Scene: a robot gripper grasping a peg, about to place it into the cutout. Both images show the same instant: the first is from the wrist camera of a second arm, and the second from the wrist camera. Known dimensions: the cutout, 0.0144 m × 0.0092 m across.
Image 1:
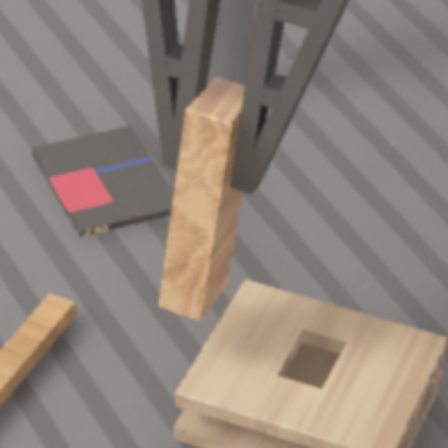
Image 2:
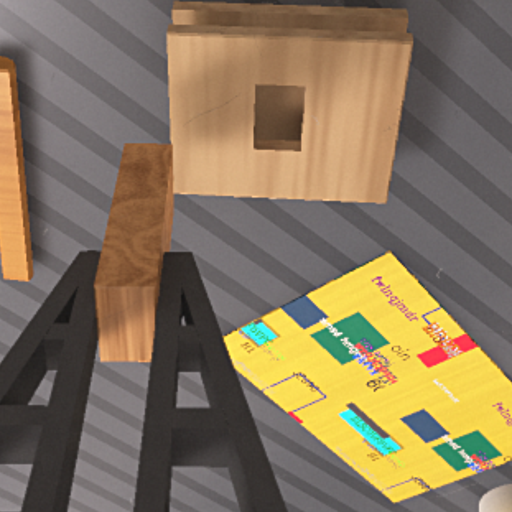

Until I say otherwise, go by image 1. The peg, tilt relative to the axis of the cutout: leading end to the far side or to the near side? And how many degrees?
Near side, 6 degrees
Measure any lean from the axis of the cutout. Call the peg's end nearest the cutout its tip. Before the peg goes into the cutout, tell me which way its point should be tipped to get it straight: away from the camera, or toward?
Away
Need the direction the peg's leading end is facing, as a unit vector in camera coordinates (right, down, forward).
[-0.12, 0.73, 0.67]
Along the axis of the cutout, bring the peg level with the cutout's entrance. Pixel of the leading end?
(191, 343)
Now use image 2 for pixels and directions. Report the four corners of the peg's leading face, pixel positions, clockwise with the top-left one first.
(124, 142), (172, 143), (174, 208), (128, 207)
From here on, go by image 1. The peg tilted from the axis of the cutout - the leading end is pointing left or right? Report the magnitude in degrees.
Left, 5 degrees
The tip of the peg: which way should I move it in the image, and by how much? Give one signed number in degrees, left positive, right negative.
-5°
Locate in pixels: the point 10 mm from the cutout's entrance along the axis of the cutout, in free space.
(316, 319)
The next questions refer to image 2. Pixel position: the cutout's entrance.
(278, 118)
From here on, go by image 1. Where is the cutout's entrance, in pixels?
(312, 358)
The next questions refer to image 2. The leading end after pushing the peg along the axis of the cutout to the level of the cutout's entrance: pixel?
(158, 138)
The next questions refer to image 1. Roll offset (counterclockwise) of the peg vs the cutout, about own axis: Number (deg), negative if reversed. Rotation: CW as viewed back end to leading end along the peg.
0
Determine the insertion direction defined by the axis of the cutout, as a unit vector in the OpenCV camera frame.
[-0.02, 0.67, 0.74]
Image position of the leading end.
(193, 296)
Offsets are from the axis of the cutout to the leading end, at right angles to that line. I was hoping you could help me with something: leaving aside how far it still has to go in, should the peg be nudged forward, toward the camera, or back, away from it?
forward
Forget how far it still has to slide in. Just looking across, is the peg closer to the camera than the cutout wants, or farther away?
farther away
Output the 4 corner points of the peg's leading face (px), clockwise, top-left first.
(186, 271), (227, 285), (200, 322), (158, 307)
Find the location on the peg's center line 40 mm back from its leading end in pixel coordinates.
(222, 106)
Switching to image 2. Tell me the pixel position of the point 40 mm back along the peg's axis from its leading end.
(128, 320)
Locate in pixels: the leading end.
(149, 176)
